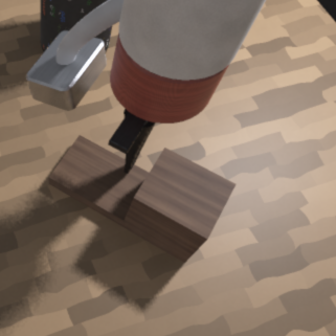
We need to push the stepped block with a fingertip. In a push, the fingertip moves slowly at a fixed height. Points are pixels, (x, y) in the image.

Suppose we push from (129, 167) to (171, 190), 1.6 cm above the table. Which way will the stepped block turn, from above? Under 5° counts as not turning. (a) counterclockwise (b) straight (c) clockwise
c
